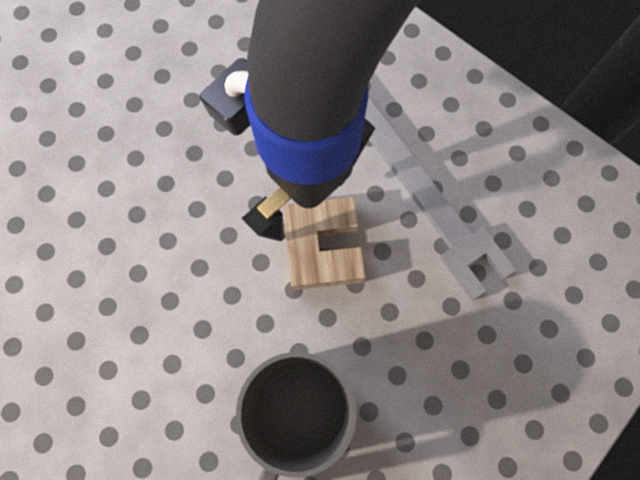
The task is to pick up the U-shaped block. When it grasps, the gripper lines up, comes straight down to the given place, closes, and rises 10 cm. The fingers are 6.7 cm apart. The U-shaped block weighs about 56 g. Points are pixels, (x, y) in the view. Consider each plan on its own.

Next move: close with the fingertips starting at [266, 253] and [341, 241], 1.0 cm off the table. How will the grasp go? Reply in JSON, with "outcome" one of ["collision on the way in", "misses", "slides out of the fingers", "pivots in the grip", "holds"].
{"outcome": "holds"}

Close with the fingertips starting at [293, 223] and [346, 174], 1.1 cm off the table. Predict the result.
A finger hits the U-shaped block on the way in.

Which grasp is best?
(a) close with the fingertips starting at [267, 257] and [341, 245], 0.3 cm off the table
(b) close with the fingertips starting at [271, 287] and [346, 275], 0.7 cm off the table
(a)

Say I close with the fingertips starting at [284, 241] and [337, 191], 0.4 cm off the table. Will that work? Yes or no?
No

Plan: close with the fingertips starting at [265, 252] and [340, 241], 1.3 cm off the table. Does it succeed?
Yes.
